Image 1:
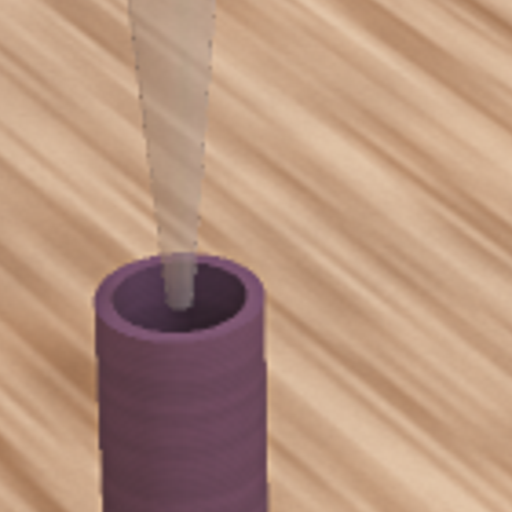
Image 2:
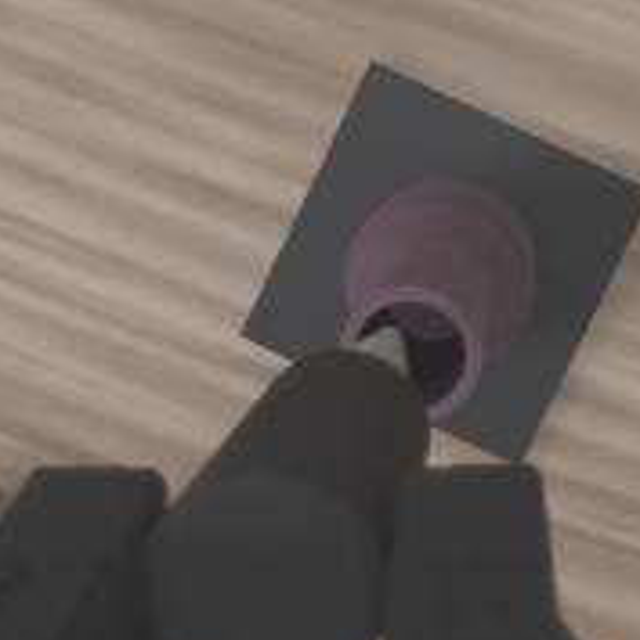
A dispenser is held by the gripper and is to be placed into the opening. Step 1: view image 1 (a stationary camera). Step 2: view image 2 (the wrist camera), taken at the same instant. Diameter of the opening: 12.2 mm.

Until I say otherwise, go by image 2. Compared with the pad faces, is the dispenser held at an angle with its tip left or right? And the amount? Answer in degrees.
2° right

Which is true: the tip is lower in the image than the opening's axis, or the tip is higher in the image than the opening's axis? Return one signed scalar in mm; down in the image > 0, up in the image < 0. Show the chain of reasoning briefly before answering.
Tip at x=391, y=336, opening at x=409, y=356
Gap along the axis ≈ 1.3 mm
Pushed straight in, it lands at x=391, y=335
Its miss has a component of 20.6 px up in the image
Scale that way ≈ 8.98 px/mm
Offset = 20.6 / 8.98 = 2.3 mm
So: -2.3

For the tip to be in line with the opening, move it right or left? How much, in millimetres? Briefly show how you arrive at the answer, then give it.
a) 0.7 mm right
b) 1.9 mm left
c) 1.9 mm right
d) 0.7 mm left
Tip at x=391, y=336, opening at x=409, y=356
Gap along the axis ≈ 1.3 mm
Pushed straight in, it lands at x=391, y=335
Its miss has a component of 17.4 px left
Scale that way ≈ 9.22 px/mm
Offset = 17.4 / 9.22 = 1.9 mm
So: c
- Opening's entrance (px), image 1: x=179, y=296
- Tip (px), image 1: x=179, y=302
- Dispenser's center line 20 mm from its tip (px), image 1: x=174, y=114
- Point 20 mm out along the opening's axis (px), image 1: x=174, y=110
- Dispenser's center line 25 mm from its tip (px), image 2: x=372, y=373
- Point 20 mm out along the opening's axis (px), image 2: x=397, y=386
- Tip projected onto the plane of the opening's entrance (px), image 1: x=180, y=314
